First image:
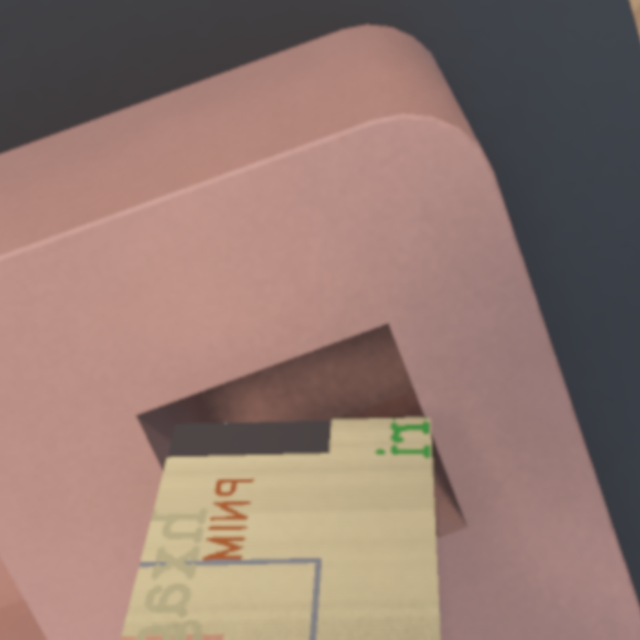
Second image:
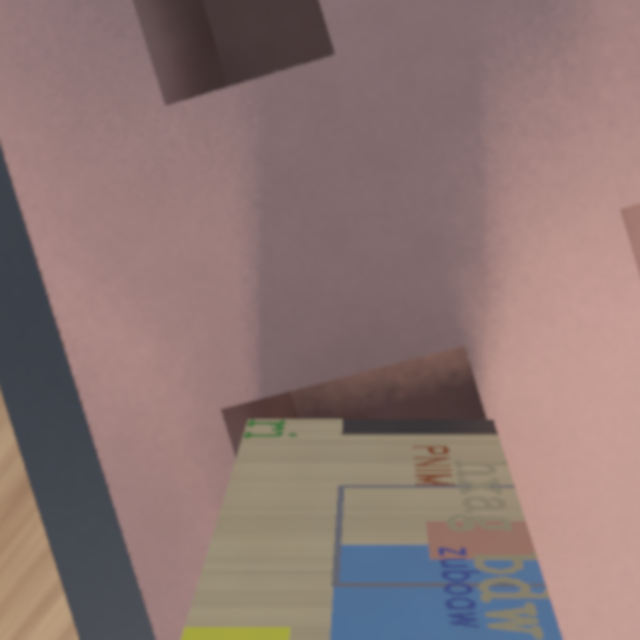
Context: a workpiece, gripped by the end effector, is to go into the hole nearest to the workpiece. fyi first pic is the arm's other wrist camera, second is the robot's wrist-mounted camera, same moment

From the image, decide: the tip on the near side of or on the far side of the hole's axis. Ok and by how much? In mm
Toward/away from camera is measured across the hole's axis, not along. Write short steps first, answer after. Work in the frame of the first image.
The first image: tip at [310, 519], hole at [307, 473]
The second image: tip at [371, 537], hole at [378, 500]
Let g be the gap along the axis, d the offset away from the first image's camera, and s the offset to the right in the first image
s ≈ -0.3 mm
In the first image it looks 4.3 mm out along the axis: 0.59 g + 0.81 d = 4.3
In the second image it looks 3.5 mm out along the axis: 0.39 g - 0.87 d + 0.31 s = 3.5
Solving: g = 8.0 mm, d = -0.5 mm
=> Near side, 0.5 mm
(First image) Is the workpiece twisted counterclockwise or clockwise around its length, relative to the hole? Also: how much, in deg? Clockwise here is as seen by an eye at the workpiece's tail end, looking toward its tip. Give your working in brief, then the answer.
Across its tip, its midline runs from [193, 522] to [427, 517]
Matched to the hole, that would run from [200, 549] to [421, 489]
So it's rolled about 17° clockwise
=> Clockwise, 17°
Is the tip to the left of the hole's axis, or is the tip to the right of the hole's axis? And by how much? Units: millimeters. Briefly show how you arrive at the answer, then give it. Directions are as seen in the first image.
Tip at [310, 519], hole at [307, 473]
Gap along the axis ≈ 8.0 mm
Pushed straight in, it lands at [304, 469]
Its miss has a component of 2.9 px left
Scale that way ≈ 9.82 px/mm
Offset = 2.9 / 9.82 = 0.3 mm
=> Left, 0.3 mm
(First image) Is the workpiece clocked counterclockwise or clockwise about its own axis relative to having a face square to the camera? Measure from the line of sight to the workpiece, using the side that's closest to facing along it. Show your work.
Across its tip, its midline runs from [193, 522] to [427, 517]
Square to the camera, that would run from [192, 510] to [426, 528]
So it's rolled about 7° counterclockwise
=> Counterclockwise
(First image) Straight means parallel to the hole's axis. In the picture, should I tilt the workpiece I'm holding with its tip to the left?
Yes
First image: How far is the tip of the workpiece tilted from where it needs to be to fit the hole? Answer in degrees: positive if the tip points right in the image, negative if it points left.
+8°
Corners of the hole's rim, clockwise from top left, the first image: [135, 415], [388, 322], [468, 527], [232, 613]
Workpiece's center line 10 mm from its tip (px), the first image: [303, 595]
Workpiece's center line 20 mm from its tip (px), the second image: [371, 633]
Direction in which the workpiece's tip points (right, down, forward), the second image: [0.01, -0.04, 1.00]
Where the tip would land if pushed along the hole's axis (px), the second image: [381, 504]
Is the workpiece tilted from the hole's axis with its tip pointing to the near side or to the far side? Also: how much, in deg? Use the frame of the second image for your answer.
Far side, 4°
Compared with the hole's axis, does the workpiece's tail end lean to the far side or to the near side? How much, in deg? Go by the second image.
Near side, 4°
